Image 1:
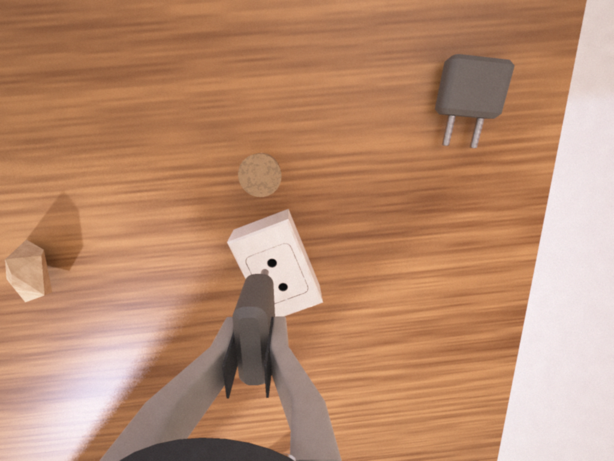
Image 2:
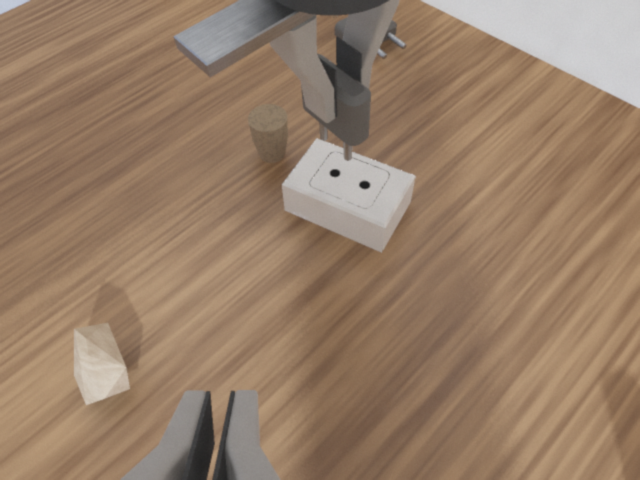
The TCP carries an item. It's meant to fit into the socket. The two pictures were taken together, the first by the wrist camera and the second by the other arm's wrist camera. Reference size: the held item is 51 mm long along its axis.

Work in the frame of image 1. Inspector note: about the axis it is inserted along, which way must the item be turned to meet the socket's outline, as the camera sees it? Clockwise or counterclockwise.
counterclockwise
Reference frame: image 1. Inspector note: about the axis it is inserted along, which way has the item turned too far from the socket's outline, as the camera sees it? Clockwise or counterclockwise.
clockwise
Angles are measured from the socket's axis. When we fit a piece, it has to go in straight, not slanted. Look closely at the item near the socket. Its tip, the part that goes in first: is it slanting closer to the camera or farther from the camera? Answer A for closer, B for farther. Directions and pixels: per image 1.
A
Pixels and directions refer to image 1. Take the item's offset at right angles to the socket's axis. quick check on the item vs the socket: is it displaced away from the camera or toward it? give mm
toward the camera, 5.1 mm
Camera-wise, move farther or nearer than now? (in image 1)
Farther
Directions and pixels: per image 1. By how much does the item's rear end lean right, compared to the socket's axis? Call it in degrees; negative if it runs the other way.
-3
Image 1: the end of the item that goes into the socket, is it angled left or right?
right
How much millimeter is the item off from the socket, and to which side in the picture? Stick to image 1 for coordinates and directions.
6.4 mm to the left
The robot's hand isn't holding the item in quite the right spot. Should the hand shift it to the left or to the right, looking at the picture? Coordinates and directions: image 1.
It should shift it to the right.
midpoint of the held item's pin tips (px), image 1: (265, 286)
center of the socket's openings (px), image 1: (277, 275)
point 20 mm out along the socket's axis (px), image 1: (276, 291)
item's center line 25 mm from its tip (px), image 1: (260, 313)
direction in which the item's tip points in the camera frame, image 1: [-0.01, -0.34, 0.94]
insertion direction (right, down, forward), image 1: [-0.06, -0.32, 0.94]
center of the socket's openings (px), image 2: (349, 178)
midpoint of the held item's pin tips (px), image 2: (335, 148)
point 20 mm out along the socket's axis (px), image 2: (350, 154)
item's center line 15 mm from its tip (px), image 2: (335, 128)
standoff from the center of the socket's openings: 24.6 mm
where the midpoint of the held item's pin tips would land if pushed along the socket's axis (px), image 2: (335, 178)
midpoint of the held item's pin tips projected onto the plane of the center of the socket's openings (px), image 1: (268, 267)
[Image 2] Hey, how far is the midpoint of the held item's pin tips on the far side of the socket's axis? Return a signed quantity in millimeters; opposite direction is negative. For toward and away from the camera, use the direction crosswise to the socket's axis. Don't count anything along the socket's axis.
0.3
